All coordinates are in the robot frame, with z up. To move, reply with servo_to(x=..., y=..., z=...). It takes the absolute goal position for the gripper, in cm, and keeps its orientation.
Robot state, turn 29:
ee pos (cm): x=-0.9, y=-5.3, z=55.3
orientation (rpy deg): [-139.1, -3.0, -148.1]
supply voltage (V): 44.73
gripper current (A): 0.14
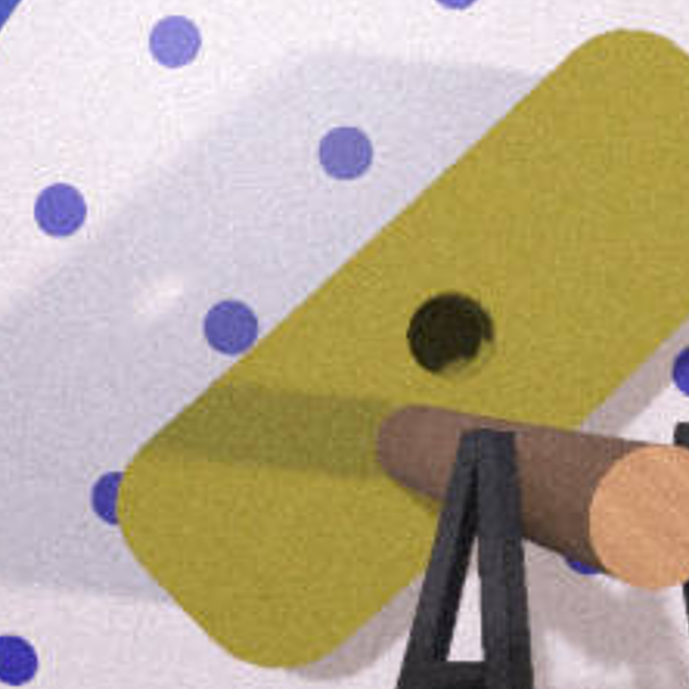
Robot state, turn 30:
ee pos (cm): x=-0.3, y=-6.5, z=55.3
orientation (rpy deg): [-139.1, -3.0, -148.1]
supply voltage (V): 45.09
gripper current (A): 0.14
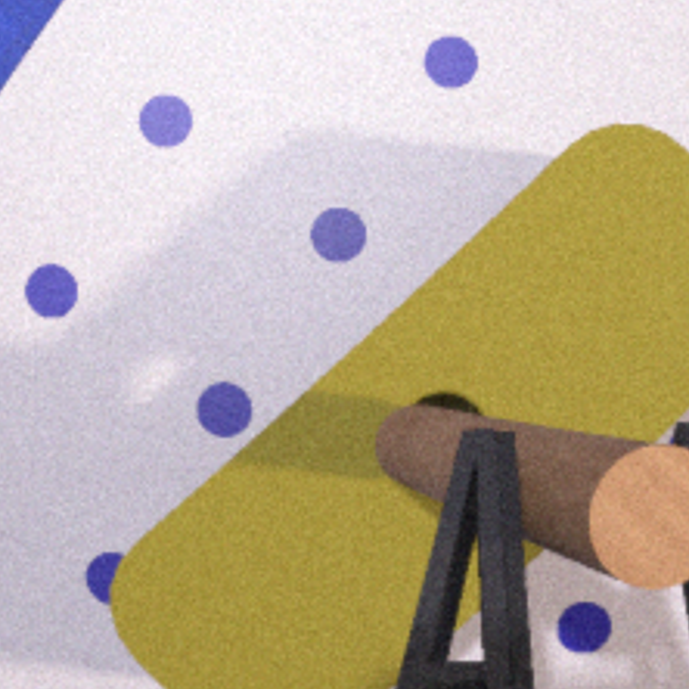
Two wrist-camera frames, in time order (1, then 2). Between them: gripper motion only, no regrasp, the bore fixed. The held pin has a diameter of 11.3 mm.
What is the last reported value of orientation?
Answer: [-139.1, -3.0, -148.1]

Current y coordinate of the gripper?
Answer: -6.5 cm

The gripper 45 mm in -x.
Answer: servo_to(x=-4.8, y=-6.5, z=55.3)
